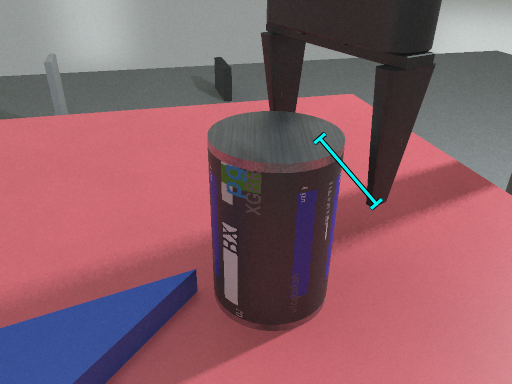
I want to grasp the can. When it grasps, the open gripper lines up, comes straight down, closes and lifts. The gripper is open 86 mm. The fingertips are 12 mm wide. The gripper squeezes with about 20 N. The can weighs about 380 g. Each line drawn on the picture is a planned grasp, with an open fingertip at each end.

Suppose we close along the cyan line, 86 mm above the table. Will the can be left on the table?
Yes
